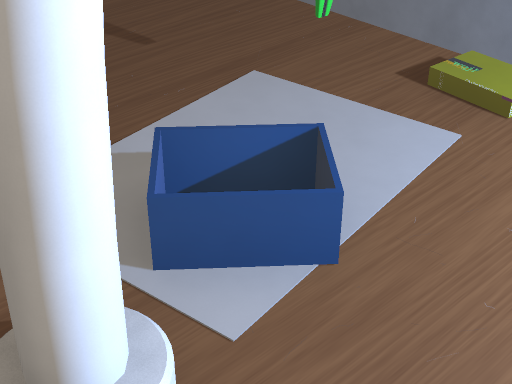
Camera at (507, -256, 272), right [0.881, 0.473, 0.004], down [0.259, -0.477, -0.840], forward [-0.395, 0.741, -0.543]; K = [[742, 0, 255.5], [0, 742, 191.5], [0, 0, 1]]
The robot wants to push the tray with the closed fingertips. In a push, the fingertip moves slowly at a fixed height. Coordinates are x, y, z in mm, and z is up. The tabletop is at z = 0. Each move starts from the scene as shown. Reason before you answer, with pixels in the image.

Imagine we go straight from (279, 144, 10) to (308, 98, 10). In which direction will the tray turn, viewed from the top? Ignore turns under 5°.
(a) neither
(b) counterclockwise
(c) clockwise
Center of mass: (242, 200)
Path: (237, 150) to (241, 191)
The line of the push goes through the center of mass.
That leaves almost no lever to turn it.
Answer: a

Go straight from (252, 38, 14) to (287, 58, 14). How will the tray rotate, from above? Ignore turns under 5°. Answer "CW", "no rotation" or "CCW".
Center of mass: (242, 200)
Path: (115, 208) to (181, 208)
The line of the push goes through the center of mass.
That leaves almost no lever to turn it.
Answer: no rotation

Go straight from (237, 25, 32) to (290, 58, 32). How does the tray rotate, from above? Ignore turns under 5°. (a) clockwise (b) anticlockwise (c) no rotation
Center of mass: (242, 200)
Path: (79, 187) to (182, 184)
The line of the push goes through the center of mass.
That leaves almost no lever to turn it.
Answer: c
